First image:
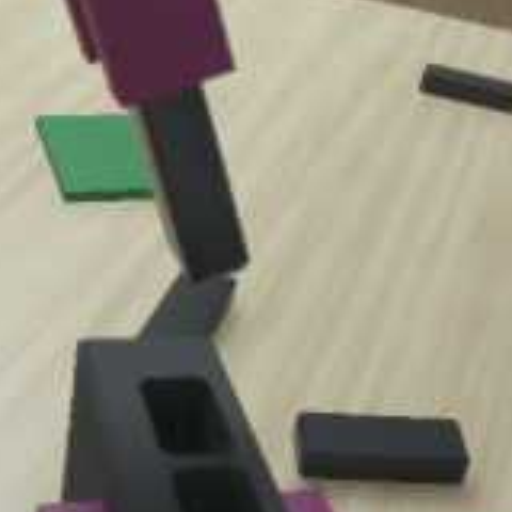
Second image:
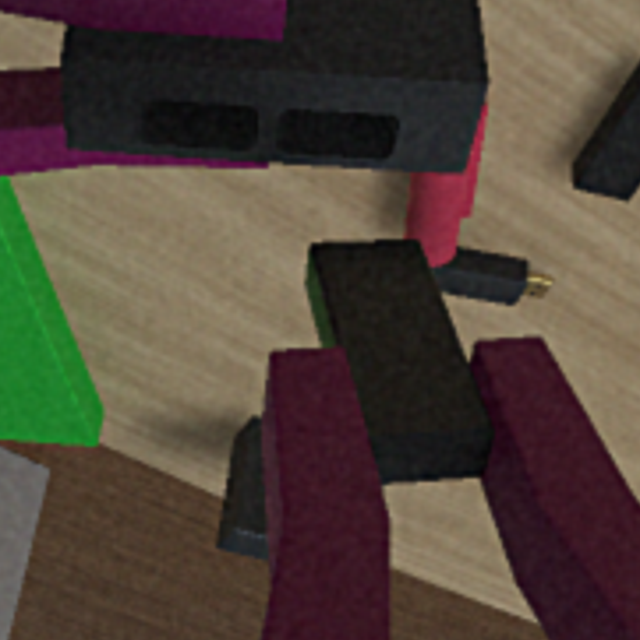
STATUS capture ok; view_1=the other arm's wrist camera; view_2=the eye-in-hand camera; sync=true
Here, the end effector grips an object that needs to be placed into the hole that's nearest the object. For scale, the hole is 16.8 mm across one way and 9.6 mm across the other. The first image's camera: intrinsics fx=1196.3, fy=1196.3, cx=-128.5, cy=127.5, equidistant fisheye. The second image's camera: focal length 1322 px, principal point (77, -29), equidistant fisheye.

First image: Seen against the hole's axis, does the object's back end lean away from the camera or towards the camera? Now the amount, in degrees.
Away, 2°

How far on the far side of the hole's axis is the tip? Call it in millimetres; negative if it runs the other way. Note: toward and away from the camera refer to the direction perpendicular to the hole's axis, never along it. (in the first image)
3.5

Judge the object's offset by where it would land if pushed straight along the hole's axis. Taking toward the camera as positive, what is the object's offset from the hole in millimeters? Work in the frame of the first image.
-3.5 mm

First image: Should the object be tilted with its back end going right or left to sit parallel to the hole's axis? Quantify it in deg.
Right, 21°

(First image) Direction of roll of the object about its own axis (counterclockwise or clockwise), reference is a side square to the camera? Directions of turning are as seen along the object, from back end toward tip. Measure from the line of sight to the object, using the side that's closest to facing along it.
Counterclockwise
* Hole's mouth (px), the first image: (185, 413)
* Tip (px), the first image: (208, 258)
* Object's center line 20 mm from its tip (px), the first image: (164, 103)
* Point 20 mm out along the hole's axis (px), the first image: (206, 273)
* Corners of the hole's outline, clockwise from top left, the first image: (135, 378), (206, 375), (239, 452), (161, 456)
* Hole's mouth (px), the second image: (336, 134)
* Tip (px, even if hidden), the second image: (361, 259)
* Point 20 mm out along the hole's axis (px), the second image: (336, 252)
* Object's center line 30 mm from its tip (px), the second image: (411, 414)
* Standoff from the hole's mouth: 20.2 mm
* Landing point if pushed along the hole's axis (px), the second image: (359, 141)
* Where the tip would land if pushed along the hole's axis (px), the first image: (188, 398)

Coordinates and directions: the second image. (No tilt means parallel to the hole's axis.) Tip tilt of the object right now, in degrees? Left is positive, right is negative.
+10°
